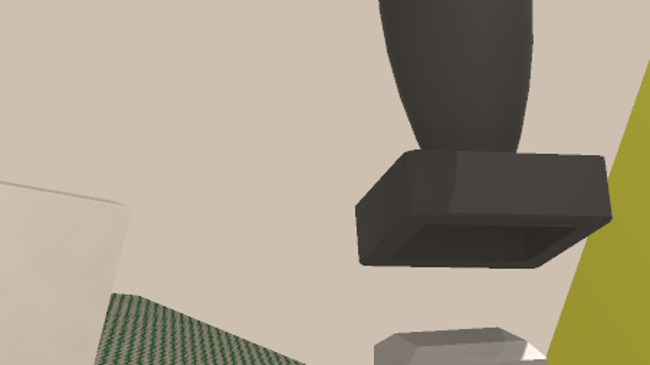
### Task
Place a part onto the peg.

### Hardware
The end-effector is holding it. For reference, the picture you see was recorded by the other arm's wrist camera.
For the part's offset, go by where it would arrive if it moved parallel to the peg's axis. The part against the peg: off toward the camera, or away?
away
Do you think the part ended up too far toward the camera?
No
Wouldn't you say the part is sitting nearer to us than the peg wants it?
No
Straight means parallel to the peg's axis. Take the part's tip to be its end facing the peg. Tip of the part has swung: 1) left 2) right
2
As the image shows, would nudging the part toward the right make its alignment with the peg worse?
Yes
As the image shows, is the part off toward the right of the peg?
Yes
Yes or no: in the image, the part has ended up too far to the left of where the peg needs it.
No
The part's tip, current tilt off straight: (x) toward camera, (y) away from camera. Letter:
x
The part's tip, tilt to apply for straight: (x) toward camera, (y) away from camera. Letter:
y
